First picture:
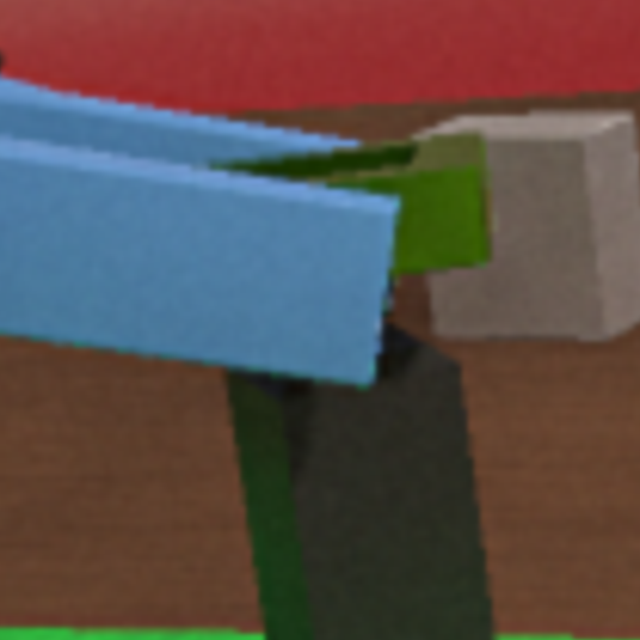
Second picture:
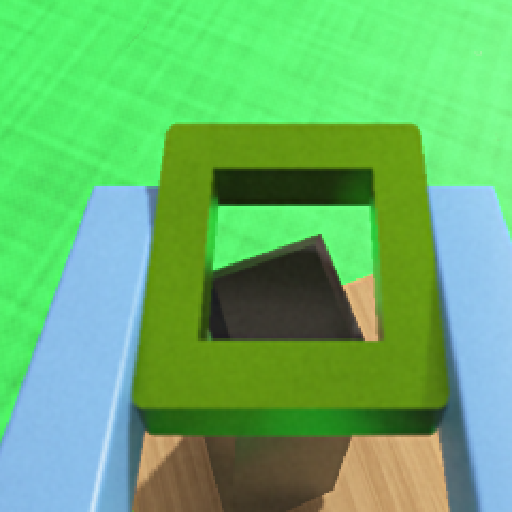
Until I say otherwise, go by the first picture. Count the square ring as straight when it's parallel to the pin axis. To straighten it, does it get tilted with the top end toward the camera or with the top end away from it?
Top toward

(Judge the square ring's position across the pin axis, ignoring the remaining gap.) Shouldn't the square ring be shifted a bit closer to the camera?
No
